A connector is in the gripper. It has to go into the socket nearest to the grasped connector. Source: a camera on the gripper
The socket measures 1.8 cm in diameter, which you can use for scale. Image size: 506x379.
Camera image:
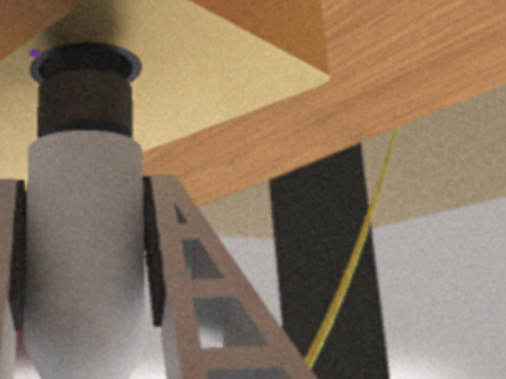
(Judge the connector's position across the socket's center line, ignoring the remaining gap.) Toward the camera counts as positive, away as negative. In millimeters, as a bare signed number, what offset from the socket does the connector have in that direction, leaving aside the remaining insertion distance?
3.2

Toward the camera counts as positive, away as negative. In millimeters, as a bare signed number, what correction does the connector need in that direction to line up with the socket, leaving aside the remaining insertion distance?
-3.2

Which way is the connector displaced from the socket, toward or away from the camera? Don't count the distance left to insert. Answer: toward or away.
toward

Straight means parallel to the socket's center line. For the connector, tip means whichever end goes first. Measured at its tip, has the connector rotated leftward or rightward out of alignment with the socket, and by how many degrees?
Rightward, 1.7°
